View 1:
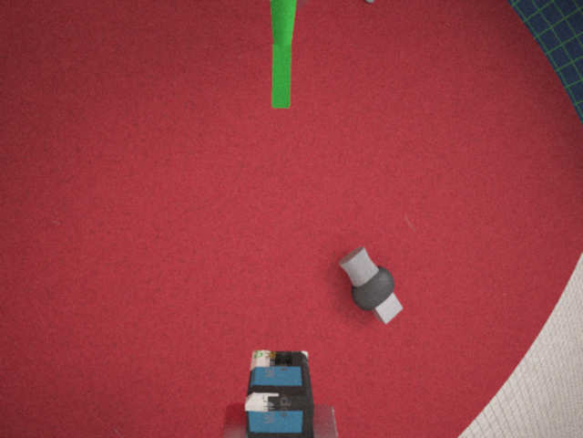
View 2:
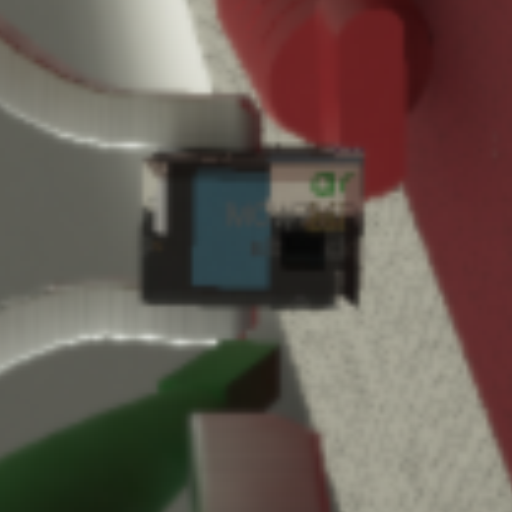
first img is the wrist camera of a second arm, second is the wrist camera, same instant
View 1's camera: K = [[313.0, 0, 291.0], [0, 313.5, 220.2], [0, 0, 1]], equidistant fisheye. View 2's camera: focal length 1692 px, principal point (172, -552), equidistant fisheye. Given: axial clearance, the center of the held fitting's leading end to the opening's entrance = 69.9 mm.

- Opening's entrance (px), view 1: (283, 359)
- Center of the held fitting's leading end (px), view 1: (280, 108)
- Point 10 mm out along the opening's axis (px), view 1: (283, 330)
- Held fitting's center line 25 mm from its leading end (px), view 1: (283, 12)
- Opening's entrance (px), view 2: (302, 249)
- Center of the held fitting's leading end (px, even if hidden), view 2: (253, 367)
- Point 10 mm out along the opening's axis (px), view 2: (298, 263)
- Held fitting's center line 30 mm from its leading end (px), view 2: (116, 469)
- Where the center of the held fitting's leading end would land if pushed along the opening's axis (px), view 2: (302, 233)
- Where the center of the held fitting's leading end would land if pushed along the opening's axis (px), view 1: (277, 359)

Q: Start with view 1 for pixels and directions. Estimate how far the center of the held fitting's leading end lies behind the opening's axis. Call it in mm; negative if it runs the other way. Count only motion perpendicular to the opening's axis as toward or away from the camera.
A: 0

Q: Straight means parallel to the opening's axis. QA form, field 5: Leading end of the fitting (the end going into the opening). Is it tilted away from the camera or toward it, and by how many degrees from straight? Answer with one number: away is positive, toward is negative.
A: 10°

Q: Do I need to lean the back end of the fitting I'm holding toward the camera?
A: No.
